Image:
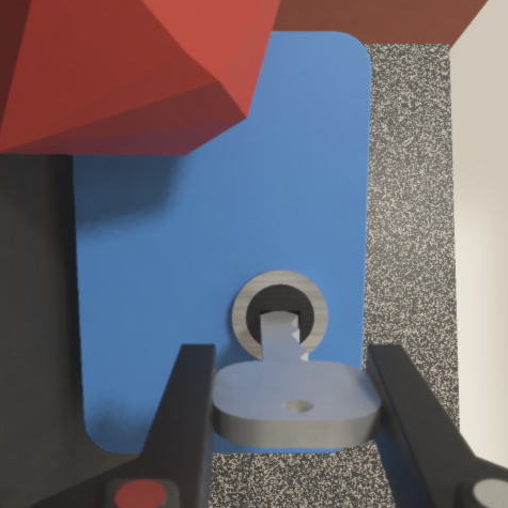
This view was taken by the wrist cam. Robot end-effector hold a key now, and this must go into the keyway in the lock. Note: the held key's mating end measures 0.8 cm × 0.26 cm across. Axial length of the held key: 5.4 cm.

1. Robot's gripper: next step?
It's lined up and straight, so push it straight in.
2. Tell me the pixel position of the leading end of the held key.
x=279, y=317
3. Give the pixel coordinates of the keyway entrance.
x=280, y=317
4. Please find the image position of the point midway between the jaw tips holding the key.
x=290, y=376
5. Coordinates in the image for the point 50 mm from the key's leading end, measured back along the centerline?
x=297, y=420
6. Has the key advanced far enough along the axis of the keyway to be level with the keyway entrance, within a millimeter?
Yes
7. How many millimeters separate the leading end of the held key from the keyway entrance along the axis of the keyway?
0.2 mm
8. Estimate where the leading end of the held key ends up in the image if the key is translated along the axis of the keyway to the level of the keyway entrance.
x=279, y=317
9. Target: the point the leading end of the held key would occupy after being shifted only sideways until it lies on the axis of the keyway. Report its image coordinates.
x=280, y=317
